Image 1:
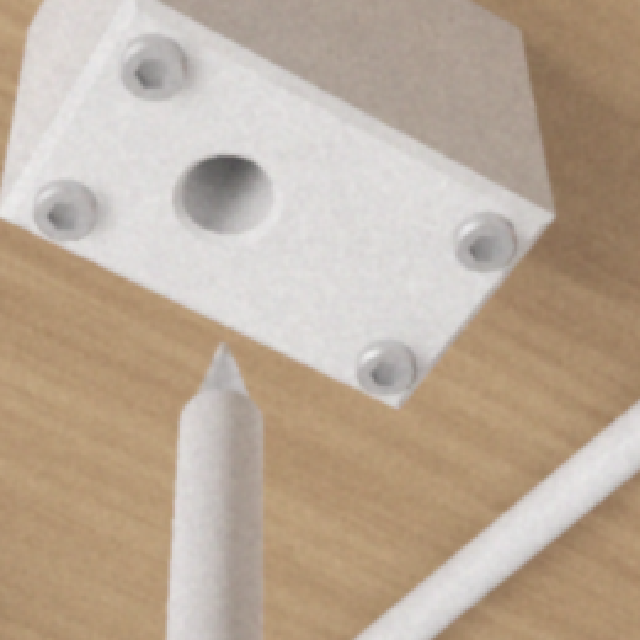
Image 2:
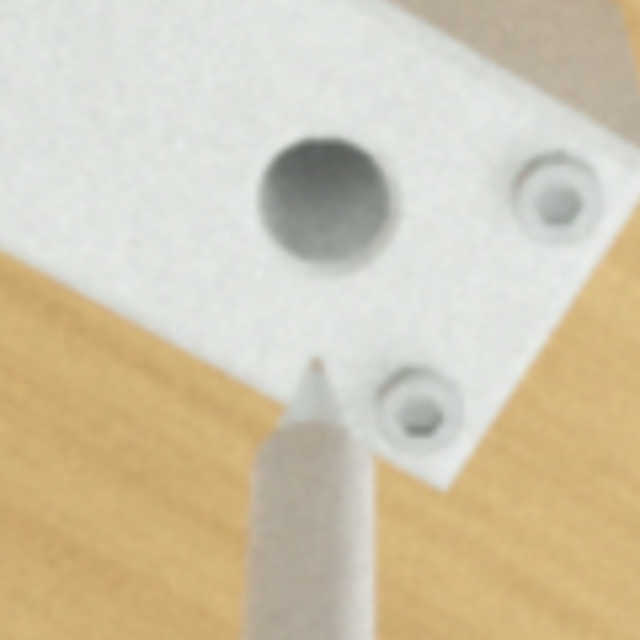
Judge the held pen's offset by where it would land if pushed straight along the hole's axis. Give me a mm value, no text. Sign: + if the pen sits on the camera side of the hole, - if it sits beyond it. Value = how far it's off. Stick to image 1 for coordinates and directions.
1.0
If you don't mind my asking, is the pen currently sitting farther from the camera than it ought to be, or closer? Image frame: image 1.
closer
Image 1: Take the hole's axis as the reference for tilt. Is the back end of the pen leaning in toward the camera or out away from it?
toward
